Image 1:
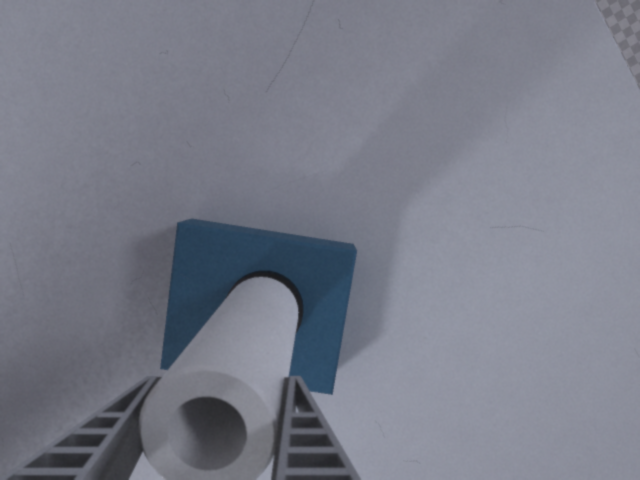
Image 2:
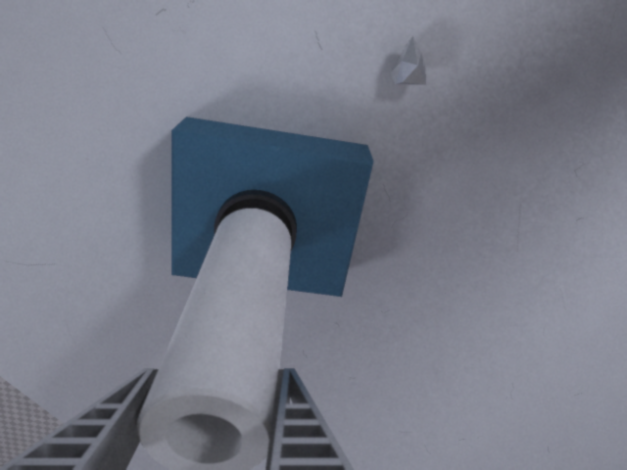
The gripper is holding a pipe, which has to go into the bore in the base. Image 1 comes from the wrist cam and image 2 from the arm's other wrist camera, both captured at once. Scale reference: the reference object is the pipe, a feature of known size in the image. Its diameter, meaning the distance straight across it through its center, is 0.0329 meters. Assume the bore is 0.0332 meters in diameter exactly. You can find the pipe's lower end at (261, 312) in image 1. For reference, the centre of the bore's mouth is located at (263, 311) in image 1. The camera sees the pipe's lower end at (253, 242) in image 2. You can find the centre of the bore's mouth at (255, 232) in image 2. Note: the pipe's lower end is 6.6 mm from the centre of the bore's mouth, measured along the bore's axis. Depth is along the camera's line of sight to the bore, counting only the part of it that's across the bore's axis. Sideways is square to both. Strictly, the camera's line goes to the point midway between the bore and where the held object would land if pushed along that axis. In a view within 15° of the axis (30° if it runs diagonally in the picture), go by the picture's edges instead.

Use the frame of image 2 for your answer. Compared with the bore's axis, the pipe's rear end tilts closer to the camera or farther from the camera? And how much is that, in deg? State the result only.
0 degrees
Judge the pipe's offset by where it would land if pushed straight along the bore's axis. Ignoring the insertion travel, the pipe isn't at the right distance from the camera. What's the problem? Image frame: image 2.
It's too far from the camera.
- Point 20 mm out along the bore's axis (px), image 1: (257, 325)
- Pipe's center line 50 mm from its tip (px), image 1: (242, 356)
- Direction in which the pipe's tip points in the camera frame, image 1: [0.00, -0.13, 0.99]
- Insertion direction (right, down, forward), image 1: [0.00, -0.13, 0.99]
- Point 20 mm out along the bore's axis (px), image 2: (249, 255)
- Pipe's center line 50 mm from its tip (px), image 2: (235, 316)
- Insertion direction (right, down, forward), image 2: [0.00, -0.48, 0.88]
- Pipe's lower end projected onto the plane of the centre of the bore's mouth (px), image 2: (255, 235)
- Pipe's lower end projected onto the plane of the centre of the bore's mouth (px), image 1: (263, 308)
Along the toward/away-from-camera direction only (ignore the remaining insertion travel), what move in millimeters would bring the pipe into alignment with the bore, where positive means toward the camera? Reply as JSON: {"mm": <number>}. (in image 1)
{"mm": -1}
